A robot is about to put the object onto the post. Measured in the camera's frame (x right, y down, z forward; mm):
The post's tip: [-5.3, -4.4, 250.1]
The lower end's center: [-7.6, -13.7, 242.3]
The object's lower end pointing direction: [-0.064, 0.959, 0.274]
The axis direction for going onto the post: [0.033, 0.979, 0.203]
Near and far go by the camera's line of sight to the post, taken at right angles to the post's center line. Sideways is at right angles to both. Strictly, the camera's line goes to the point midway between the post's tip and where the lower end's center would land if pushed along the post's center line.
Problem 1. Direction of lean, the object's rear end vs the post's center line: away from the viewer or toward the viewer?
toward

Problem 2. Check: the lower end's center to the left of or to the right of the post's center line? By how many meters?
left, 0.0022 m

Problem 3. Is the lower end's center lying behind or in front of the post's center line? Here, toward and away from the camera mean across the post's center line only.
in front
